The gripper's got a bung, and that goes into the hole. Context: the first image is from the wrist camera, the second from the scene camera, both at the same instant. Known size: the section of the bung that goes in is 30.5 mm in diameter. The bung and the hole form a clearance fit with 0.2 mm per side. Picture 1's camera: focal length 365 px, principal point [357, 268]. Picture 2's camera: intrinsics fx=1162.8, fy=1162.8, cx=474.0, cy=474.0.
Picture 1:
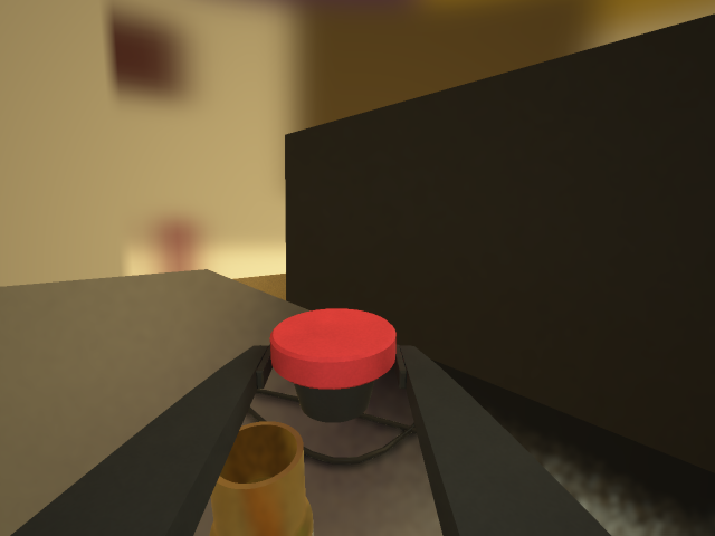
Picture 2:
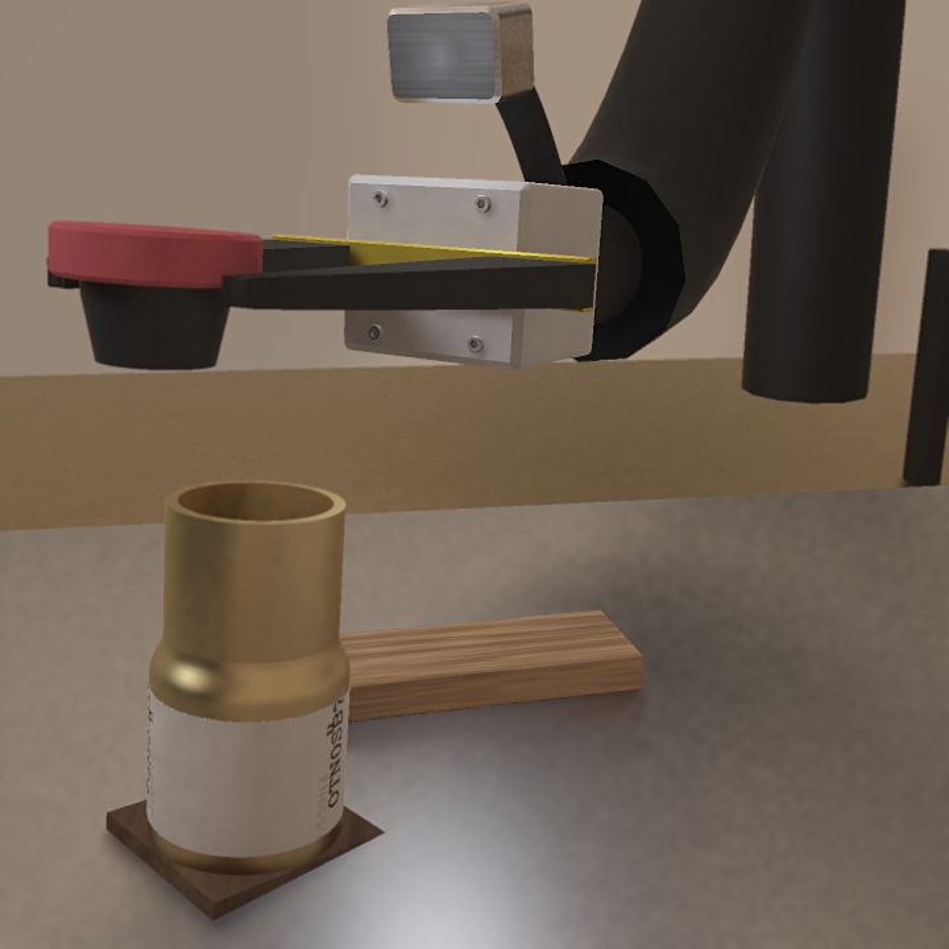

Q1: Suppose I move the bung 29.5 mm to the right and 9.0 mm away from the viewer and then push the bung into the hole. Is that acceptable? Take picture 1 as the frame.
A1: Not yet. That move goes the wrong way. Shift the bung 29.5 mm to the left and 9.0 mm away from the viewer. Then push it straight in.
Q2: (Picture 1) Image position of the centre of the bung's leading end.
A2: [335, 400]
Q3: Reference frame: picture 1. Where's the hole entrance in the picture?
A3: [256, 451]
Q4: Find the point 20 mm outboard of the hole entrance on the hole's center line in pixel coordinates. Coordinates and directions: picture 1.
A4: [253, 405]
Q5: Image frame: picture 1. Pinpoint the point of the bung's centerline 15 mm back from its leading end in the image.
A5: [334, 362]
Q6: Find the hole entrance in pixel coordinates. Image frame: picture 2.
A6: [256, 500]
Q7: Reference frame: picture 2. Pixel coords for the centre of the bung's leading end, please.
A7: [156, 362]
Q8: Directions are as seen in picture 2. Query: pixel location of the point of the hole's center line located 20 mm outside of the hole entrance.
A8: [260, 402]
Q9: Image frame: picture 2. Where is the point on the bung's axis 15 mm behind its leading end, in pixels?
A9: [157, 290]
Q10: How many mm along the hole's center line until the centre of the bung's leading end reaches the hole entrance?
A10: 24.0 mm
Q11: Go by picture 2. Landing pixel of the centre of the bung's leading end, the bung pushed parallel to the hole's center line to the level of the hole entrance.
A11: [154, 472]
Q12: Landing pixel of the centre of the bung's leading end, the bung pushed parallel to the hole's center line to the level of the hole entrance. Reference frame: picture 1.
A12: [336, 456]
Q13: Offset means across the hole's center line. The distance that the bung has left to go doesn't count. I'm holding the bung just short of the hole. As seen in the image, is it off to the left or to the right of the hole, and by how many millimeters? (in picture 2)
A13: To the left, 20.8 mm
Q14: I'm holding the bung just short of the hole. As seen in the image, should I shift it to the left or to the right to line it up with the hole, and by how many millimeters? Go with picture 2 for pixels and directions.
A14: To the right, 20.8 mm
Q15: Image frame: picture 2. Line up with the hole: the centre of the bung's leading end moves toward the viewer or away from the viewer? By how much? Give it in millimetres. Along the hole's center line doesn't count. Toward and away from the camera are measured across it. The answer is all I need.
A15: 22.8 mm toward
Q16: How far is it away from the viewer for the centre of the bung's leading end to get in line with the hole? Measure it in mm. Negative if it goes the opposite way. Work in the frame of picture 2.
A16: -22.8
